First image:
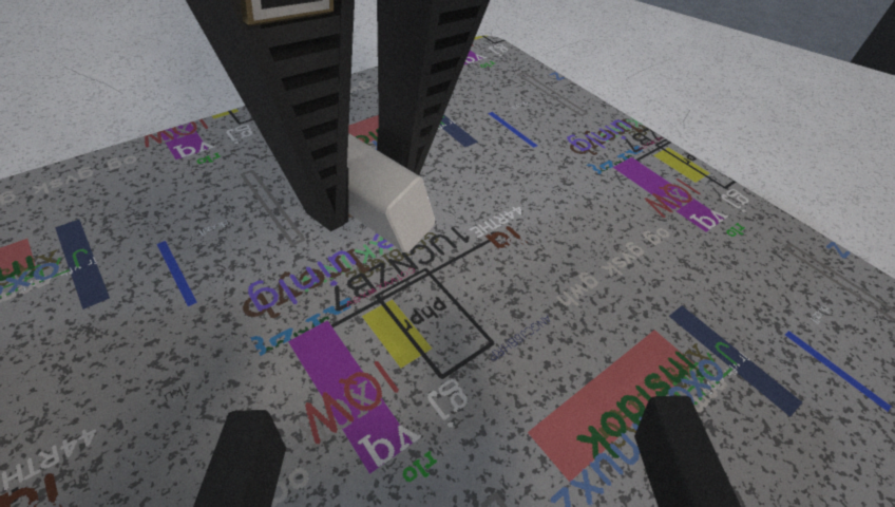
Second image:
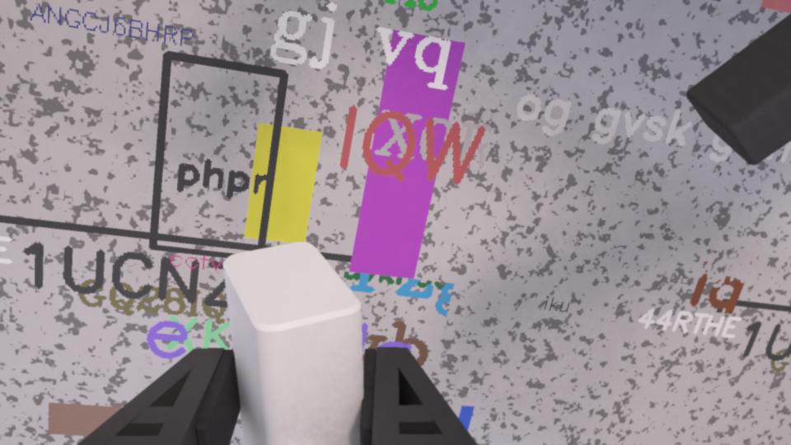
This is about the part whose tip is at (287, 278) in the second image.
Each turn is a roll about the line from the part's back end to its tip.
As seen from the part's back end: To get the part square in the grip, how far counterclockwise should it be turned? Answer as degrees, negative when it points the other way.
24
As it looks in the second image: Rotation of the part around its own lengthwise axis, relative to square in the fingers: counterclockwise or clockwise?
counterclockwise
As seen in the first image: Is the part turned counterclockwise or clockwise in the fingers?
counterclockwise
